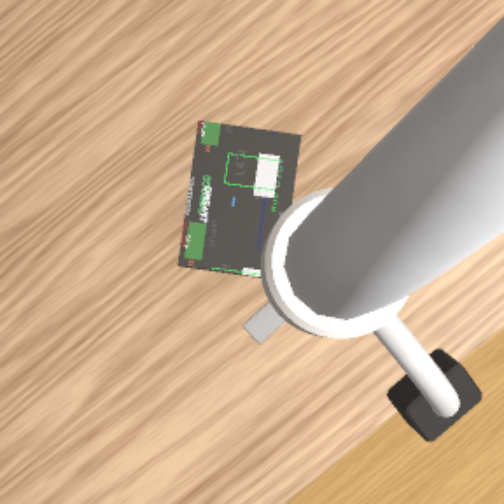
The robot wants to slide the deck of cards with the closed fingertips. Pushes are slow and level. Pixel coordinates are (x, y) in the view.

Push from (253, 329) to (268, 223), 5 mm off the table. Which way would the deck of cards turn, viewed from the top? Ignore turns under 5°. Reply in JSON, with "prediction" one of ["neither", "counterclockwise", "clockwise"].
{"prediction": "counterclockwise"}
